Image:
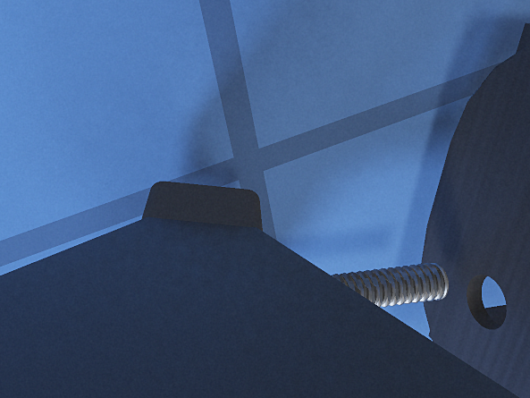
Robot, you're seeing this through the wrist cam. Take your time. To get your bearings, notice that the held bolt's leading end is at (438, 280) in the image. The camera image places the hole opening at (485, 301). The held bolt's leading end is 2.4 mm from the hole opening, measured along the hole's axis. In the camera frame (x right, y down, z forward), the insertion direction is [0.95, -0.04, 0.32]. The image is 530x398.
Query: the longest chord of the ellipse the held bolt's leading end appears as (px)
38 px
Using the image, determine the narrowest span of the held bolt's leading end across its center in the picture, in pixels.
21 px
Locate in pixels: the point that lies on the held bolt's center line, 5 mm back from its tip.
(396, 285)
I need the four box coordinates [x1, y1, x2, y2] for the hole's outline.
[466, 274, 506, 329]
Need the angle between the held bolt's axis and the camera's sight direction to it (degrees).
55.4 degrees
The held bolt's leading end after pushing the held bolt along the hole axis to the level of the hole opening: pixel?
(456, 278)
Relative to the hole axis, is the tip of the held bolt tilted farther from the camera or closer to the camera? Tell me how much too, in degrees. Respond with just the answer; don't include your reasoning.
Closer, 2.6 degrees
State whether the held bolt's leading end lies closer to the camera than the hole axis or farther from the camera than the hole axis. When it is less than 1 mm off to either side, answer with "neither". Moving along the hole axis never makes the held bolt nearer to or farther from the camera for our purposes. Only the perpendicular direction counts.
Farther
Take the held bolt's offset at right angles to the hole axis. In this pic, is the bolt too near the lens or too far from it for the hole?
Too far
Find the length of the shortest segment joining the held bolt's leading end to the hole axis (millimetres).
4.4 mm
